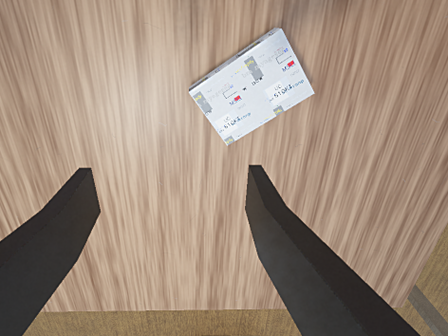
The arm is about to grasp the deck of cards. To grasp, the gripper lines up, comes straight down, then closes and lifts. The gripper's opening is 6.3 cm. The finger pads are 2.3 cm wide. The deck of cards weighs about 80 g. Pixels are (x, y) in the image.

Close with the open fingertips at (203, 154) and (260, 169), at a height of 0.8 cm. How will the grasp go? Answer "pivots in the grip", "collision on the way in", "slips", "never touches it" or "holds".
never touches it
